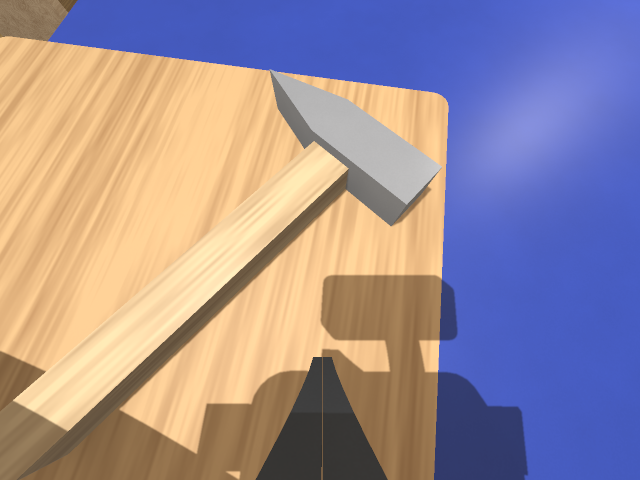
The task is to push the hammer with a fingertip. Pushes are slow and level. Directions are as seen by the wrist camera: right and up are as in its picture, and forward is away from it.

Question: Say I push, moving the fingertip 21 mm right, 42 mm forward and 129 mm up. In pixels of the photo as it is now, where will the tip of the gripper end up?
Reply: (358, 112)

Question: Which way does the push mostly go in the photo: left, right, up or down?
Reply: up

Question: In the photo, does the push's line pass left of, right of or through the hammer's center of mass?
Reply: Right of it

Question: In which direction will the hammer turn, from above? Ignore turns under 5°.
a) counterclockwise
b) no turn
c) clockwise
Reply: a

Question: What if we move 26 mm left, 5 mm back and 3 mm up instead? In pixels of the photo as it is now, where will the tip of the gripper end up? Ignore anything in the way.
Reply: (256, 372)

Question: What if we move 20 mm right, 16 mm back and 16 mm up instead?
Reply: (378, 351)

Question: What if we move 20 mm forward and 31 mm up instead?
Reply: (322, 288)

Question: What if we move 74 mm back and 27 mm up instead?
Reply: (328, 468)
